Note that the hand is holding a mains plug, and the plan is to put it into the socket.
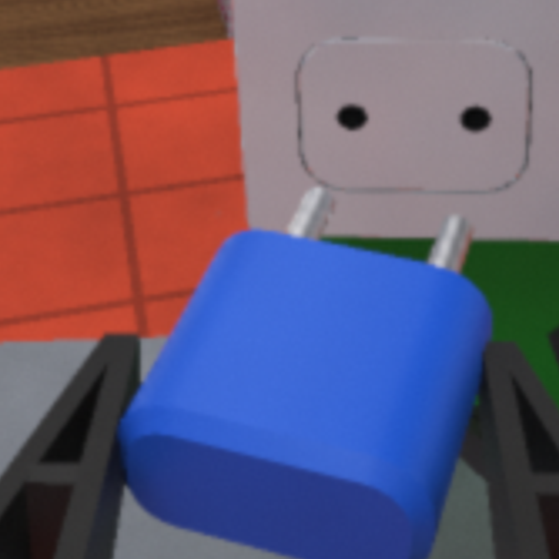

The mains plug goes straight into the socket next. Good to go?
Not yet. Swing the mains plug's tail end 13.0 degrees right, pivoting on its tip. Turn it 2.6 degrees counterclockwise, as seen from its tail end. Move the mains plug 3.1 mm right and 5.1 mm to the far side. Then slide it straight in.
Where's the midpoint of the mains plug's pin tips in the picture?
(388, 212)
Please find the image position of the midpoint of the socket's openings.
(413, 118)
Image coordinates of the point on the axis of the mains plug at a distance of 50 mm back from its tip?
(268, 498)
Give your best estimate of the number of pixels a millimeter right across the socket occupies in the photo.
6.5
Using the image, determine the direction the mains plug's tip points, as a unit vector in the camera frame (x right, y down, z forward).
[0.29, -0.47, 0.83]
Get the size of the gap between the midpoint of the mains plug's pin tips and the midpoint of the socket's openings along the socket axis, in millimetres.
29.9 mm
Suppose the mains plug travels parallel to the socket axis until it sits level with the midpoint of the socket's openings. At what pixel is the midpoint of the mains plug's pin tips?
(394, 89)
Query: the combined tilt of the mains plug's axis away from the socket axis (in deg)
13.0 degrees
